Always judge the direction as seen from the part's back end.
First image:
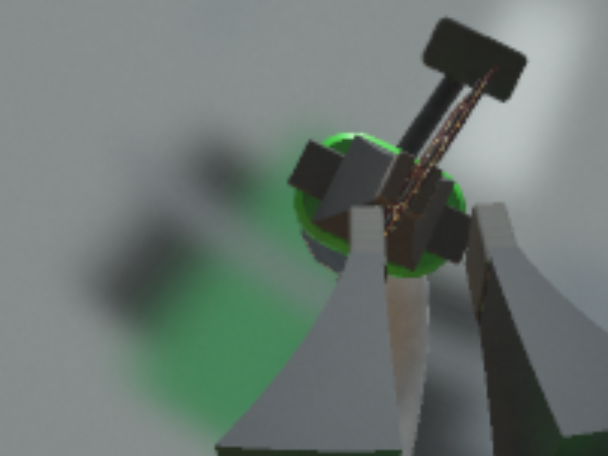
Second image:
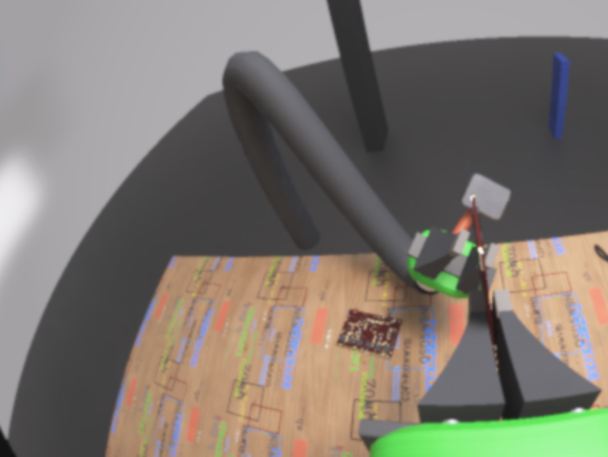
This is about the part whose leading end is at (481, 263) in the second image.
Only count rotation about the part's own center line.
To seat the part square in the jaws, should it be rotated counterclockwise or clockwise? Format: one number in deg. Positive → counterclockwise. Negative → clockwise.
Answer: -9
